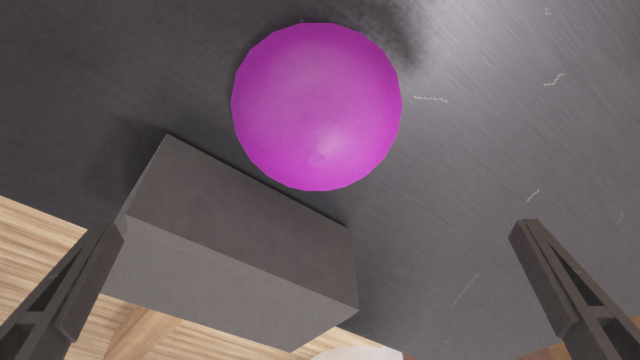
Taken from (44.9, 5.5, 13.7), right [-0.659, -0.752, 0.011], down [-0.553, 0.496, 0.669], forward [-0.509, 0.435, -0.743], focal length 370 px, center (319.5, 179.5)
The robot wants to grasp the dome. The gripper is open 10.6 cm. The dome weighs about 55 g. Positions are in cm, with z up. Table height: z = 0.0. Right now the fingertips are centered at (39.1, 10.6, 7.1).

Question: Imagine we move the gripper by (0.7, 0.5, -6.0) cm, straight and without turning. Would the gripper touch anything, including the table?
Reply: No.

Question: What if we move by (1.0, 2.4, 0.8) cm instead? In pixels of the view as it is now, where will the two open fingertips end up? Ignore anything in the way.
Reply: (28, 276) and (423, 272)

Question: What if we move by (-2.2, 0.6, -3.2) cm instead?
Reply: (201, 201) and (485, 199)
